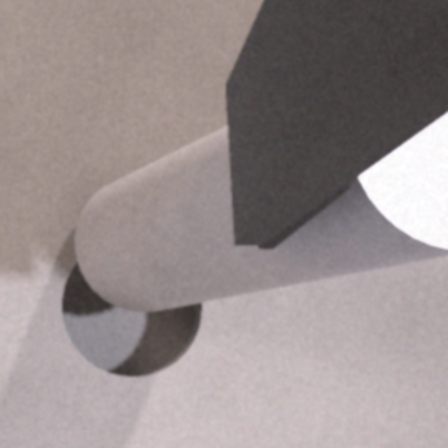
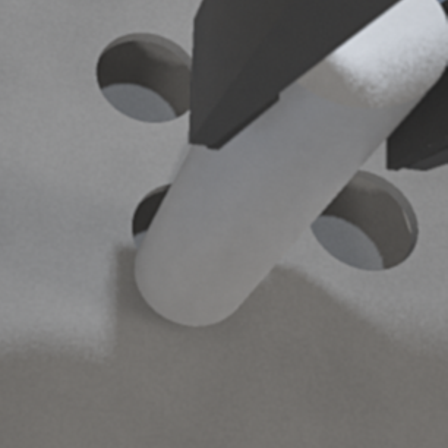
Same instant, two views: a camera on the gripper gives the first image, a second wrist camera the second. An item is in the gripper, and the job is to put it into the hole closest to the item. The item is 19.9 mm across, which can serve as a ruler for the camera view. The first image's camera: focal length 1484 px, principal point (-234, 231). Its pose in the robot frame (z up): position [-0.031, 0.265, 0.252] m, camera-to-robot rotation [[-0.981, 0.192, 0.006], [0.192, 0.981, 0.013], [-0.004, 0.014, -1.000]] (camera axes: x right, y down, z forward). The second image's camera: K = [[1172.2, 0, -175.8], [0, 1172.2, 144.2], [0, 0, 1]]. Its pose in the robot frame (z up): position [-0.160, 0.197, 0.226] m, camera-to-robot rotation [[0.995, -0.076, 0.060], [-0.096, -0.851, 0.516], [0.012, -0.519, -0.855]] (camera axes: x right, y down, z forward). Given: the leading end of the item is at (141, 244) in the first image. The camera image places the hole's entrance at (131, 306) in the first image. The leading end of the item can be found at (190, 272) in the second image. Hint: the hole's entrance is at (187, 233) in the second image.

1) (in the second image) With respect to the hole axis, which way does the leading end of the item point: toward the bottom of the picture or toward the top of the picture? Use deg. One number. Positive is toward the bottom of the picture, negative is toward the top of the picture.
-2.3

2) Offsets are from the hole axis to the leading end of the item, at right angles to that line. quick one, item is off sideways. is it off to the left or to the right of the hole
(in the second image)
to the left

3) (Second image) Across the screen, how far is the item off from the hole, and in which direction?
1.7 mm to the left

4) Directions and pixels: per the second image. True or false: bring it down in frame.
False

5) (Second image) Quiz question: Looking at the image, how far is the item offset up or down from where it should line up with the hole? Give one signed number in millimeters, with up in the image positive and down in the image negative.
-8.9 mm

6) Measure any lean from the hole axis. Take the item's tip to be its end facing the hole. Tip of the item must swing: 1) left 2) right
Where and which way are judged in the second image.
1

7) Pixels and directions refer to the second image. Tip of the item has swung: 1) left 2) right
2
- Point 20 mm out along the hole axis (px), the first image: (165, 304)
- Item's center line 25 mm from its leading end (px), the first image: (203, 223)
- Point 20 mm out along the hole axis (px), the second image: (222, 189)
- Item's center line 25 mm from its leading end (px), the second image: (223, 223)
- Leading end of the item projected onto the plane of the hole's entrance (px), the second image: (184, 278)
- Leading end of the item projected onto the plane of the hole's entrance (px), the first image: (136, 245)

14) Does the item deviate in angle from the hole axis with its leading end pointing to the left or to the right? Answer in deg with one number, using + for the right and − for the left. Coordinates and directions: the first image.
-5.0
